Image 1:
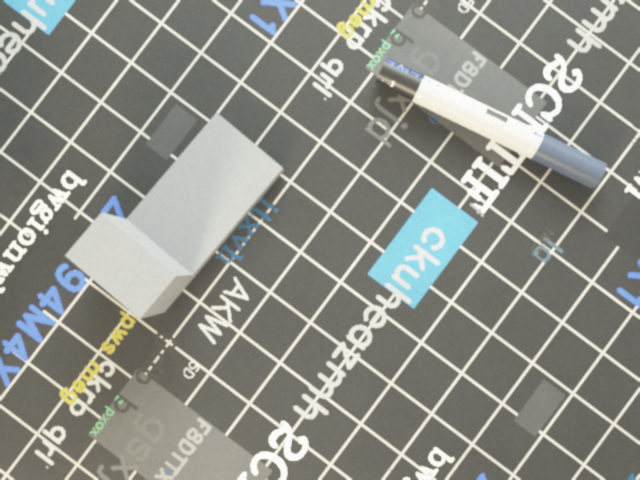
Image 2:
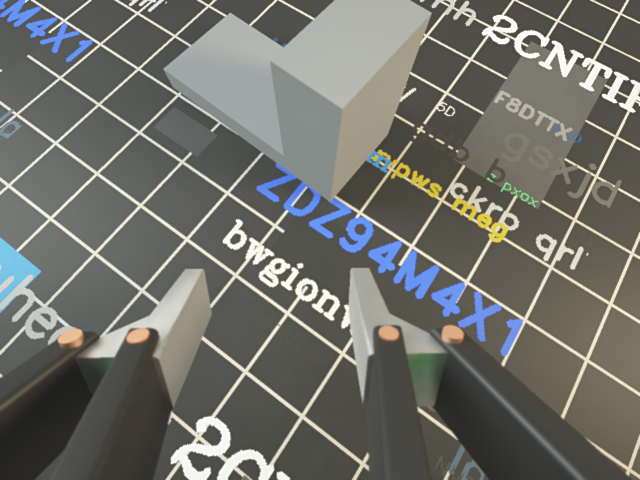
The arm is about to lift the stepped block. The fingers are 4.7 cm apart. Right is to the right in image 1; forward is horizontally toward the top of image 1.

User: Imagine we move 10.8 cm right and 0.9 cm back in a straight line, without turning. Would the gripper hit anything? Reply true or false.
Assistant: true
